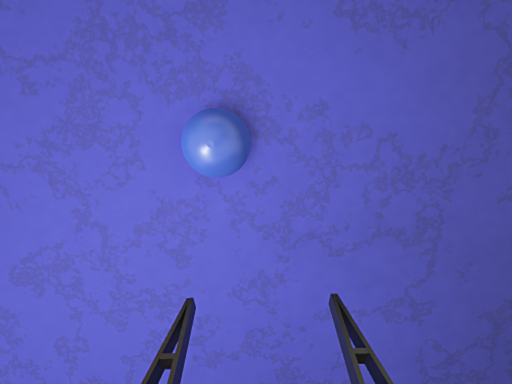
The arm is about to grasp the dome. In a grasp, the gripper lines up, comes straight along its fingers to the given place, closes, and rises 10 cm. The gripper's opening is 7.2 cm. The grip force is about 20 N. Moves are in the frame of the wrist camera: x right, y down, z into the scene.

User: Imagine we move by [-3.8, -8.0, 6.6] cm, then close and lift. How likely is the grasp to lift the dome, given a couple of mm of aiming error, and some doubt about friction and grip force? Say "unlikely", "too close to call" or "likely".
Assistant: too close to call

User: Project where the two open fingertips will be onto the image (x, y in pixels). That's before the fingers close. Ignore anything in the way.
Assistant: [168, 166] and [256, 163]

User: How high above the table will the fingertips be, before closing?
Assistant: 0.9 cm

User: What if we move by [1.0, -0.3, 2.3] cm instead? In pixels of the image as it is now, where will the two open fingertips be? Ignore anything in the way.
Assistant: [220, 281] and [334, 278]

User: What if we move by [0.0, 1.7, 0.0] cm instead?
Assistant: [194, 334] and [329, 330]

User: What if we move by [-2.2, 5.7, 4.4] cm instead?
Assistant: [180, 353] and [280, 350]

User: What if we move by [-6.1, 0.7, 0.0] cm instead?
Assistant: [81, 315] and [215, 311]

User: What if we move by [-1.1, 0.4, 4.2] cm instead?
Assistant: [195, 280] and [296, 277]

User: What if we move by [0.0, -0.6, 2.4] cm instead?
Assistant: [204, 275] and [317, 272]

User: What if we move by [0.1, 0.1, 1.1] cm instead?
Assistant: [201, 295] and [325, 291]

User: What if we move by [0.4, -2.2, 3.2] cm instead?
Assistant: [212, 247] and [319, 243]
